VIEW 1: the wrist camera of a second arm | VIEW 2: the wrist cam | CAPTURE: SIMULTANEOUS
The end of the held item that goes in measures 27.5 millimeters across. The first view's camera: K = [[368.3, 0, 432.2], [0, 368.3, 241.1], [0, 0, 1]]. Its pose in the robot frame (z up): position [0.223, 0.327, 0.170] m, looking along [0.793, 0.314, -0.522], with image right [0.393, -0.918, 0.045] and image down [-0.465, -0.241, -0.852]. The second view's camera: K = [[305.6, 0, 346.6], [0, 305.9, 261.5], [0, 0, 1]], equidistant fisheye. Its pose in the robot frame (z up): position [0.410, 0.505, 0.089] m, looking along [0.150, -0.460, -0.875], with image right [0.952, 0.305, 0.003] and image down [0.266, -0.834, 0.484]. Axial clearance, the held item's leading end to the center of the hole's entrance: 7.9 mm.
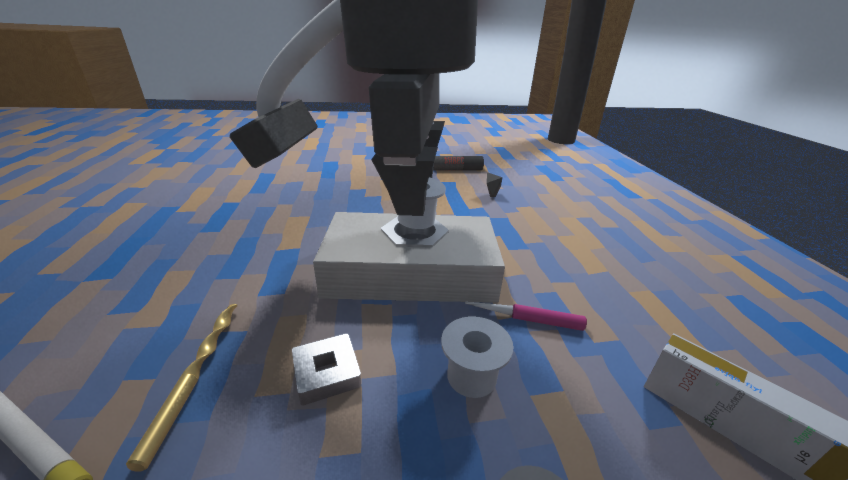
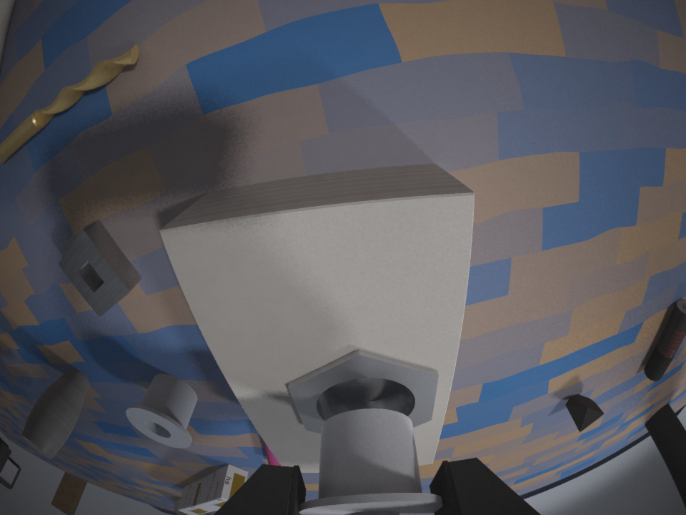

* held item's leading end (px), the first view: (416, 219)
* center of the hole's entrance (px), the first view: (415, 228)
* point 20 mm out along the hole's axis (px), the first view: (415, 204)
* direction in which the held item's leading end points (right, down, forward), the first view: [-0.11, 0.85, 0.52]
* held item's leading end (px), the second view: (367, 430)
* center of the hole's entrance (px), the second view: (366, 408)
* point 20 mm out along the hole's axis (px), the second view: (369, 464)
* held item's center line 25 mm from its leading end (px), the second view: (370, 508)
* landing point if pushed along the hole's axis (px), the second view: (365, 409)
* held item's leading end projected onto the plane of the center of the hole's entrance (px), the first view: (415, 228)
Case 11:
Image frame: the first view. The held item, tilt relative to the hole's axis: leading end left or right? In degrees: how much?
left, 3.7 degrees
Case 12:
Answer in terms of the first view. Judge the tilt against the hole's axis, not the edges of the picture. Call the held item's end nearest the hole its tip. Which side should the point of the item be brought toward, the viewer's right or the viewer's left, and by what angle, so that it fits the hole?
The viewer's right, 3.7°
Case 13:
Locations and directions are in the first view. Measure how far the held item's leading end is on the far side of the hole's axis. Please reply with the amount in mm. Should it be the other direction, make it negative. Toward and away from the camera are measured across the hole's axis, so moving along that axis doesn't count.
-0.1
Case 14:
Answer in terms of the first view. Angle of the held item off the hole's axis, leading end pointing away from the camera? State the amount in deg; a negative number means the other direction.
0.2
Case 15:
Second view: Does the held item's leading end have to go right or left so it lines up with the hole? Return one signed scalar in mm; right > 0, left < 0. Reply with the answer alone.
0.1
